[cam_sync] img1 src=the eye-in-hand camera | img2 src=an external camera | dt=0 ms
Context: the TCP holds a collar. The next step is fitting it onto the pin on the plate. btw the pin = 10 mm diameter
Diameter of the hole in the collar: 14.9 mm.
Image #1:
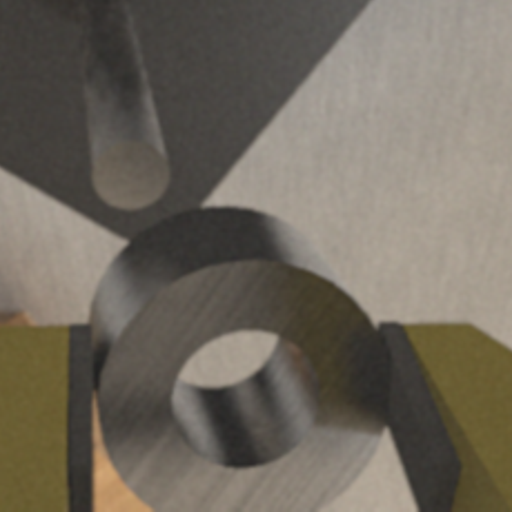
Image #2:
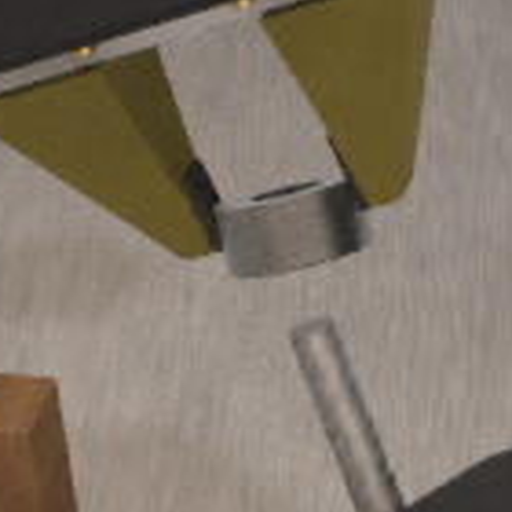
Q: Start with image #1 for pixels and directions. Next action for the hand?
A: Swing the collar's rear end 4° to the left and 9° away from the viewer, pivoting on its leading end. Shift the collar 6.1 mm to the left and 11.5 mm toward the viewer. Then push it straight on.
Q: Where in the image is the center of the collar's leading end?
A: (215, 327)
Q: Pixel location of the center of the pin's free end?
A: (131, 175)
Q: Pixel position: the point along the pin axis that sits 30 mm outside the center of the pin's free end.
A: (157, 333)
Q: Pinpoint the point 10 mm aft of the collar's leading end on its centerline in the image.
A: (236, 378)
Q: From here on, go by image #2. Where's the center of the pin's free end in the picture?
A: (311, 326)
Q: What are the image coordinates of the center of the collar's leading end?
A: (303, 258)
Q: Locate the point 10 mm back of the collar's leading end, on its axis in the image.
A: (290, 209)
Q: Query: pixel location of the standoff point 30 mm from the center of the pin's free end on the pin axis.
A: (259, 191)
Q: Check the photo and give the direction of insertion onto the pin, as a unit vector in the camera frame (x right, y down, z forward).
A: [0.30, 0.88, 0.36]
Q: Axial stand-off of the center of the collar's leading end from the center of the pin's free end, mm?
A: 17.1 mm
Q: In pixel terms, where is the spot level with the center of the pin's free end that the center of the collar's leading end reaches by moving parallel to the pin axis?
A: (333, 336)
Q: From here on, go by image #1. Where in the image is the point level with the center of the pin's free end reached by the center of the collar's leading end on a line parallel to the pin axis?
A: (193, 240)
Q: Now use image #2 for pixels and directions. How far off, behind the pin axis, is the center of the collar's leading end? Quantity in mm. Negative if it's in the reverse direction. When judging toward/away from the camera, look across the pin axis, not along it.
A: -12.6
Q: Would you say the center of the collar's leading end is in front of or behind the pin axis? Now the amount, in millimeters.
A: in front, 12.6 mm
